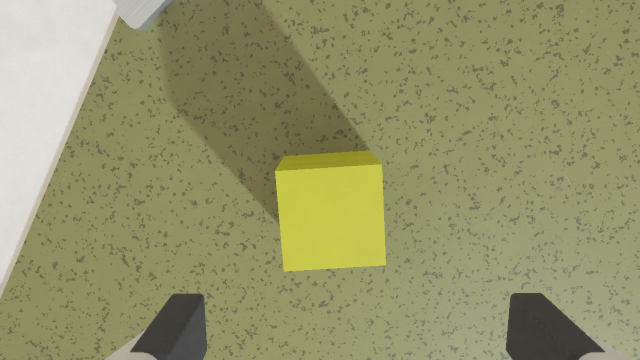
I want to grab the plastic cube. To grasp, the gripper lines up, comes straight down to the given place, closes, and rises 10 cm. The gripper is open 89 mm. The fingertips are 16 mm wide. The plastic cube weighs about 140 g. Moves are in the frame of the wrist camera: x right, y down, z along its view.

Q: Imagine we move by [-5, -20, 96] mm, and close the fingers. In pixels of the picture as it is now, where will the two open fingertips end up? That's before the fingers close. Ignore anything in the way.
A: [244, 224] and [418, 223]

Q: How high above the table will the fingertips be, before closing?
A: 57 mm

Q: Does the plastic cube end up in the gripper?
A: No.

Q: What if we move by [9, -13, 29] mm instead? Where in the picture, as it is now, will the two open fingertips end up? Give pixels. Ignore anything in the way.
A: [252, 261] and [498, 261]
